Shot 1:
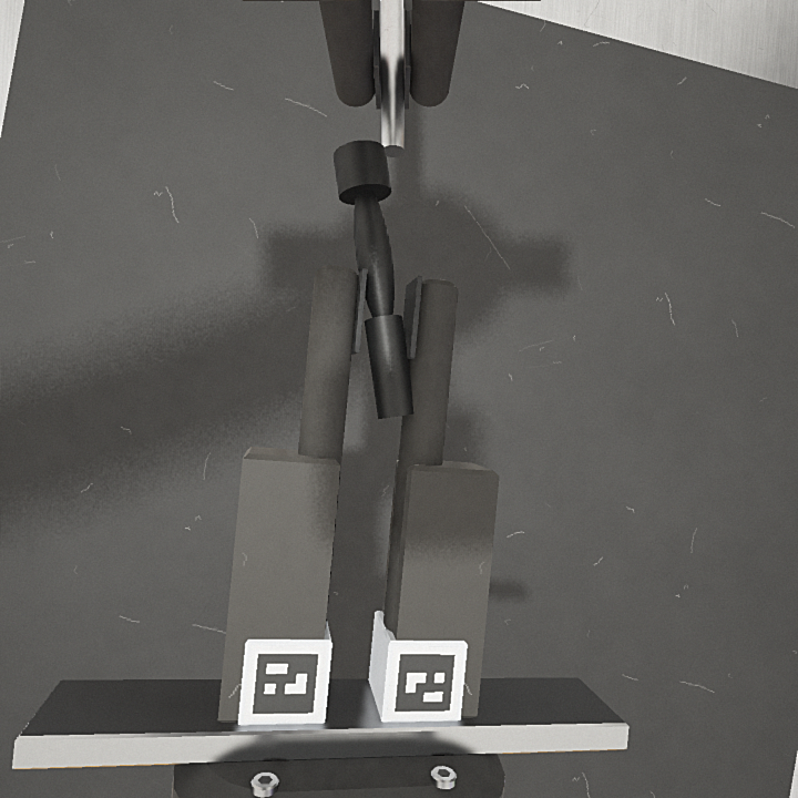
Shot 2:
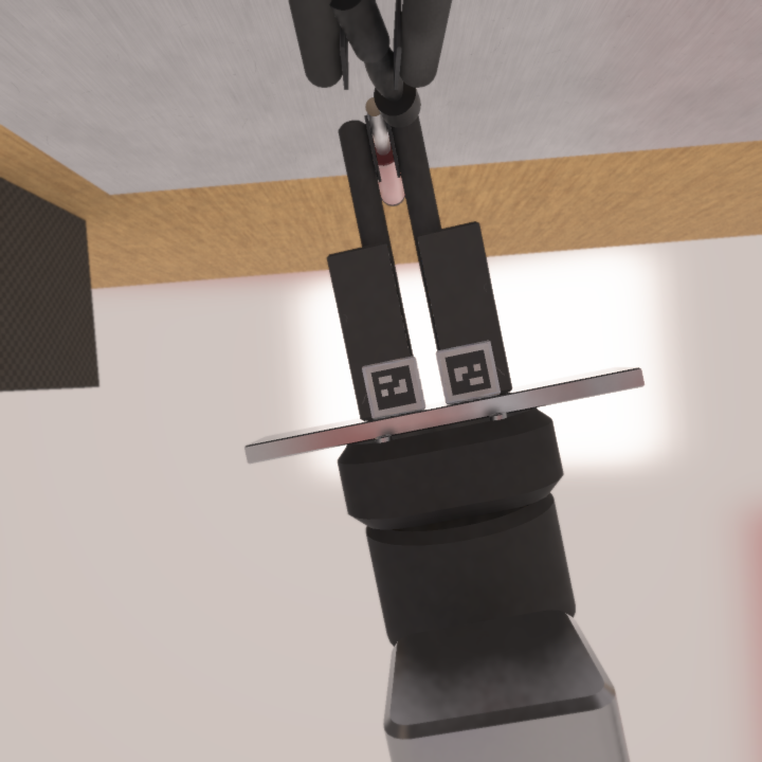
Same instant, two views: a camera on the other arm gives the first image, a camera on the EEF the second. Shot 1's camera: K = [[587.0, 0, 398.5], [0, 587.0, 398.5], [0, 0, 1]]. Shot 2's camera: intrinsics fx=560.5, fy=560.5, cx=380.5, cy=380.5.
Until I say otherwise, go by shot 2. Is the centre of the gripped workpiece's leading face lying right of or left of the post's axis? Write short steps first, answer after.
Leading end at (400, 106), post at (374, 106)
Gap along the axis ≈ 1.5 mm
Pushed straight on, it lands at (401, 108)
Its miss has a component of 26.0 px right
Scale that way ≈ 3.44 px/mm
Offset = 26.0 / 3.44 = 7.6 mm
Answer: right
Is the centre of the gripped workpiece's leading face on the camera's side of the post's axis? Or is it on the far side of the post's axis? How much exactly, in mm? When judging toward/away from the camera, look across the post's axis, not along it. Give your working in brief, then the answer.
Shot 2: leading end at (400, 106), post at (374, 106)
Shot 1: leading end at (359, 152), post at (392, 151)
Let g be the gap along the axis, d the offset away from shot 2's camera, and s the offset to the right in shot 2
s ≈ 7.6 mm
In shot 2 it looks -1.8 mm out along the axis: 0.33 g + 0.94 d - 0.06 s = -1.8
In shot 1 it looks 0.2 mm out along the axis: 0.88 g + 0.47 d - 0.03 s = 0.2
Solving: g = 1.5 mm, d = -2.0 mm
Answer: camera's side, 2.0 mm
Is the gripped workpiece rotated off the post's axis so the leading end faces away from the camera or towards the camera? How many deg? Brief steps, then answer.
If it were straight, the gripped workpiece would be seen about 19° from end-on
It's seen about 23° from end-on
Its rear end leans 23 - 19 = 4° away from the camera, so its leading end points towards the camera
Answer: towards, 4°
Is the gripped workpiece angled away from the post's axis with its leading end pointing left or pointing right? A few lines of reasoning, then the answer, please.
Leading end at (400, 106)
50 mm back along its center line: (357, 13)
If it were straight, that would be at (393, 18)
The difference has a component of 35.0 px left
At about 5.0 px/mm, that's 35.0 / 5.0 = 7.0 mm
Its rear end leans asin(7.0 / 50) = 8° that way, so its leading end points right
Answer: right
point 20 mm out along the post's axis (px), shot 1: (393, 237)
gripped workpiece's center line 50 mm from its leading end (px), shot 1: (391, 374)
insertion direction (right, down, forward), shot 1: [-0.01, -1.00, 0.09]
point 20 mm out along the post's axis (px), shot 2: (368, 79)
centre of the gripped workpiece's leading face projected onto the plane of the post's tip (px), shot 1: (359, 145)
